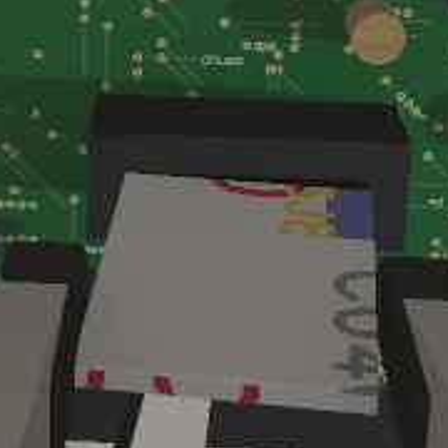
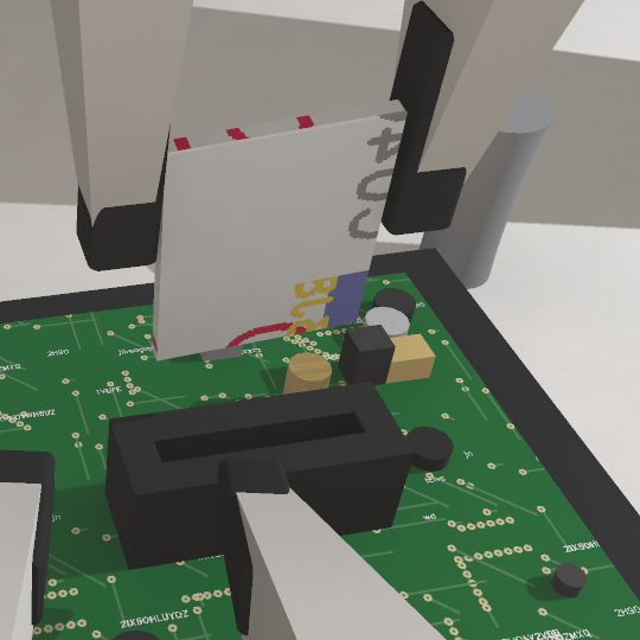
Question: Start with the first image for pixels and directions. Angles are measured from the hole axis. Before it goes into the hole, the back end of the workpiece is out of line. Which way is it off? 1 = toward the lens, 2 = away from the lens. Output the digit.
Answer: 2
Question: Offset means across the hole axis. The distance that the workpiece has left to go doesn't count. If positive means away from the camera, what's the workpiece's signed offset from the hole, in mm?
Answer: -5 mm
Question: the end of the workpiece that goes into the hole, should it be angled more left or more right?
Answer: left
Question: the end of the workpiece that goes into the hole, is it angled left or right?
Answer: right
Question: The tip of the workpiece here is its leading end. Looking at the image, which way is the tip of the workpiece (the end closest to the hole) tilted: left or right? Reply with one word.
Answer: right
